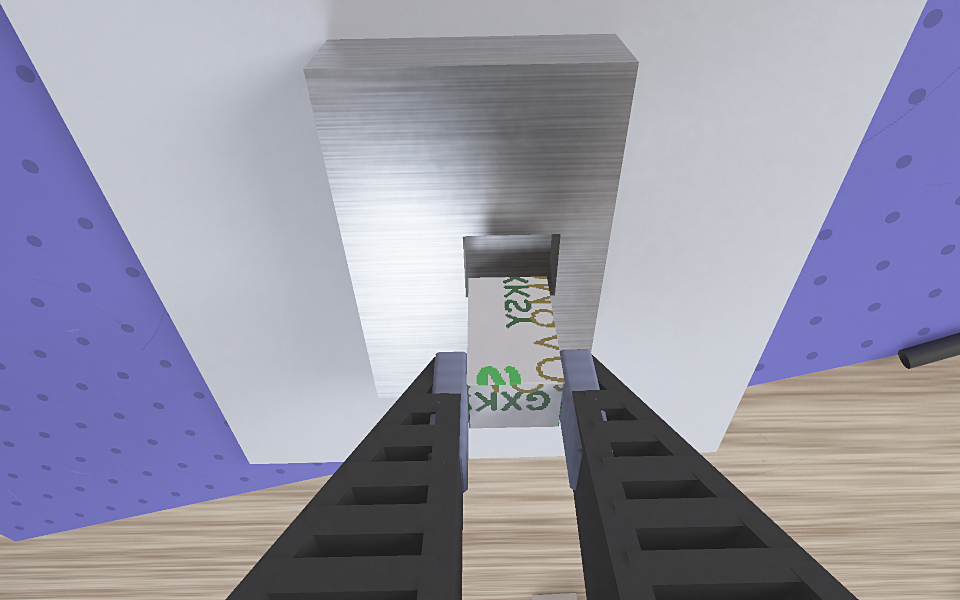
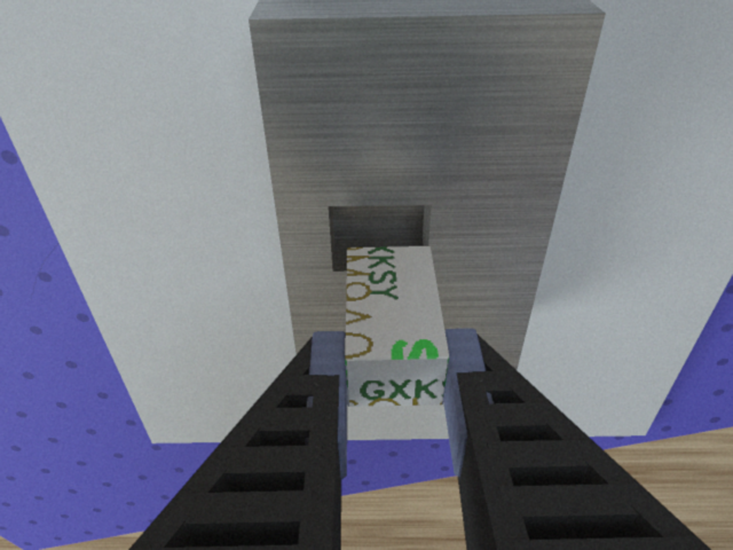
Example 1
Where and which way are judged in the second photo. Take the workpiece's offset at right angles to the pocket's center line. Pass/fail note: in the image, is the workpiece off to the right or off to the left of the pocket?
Off to the right
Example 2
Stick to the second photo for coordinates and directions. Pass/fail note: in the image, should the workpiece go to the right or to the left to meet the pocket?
To the left
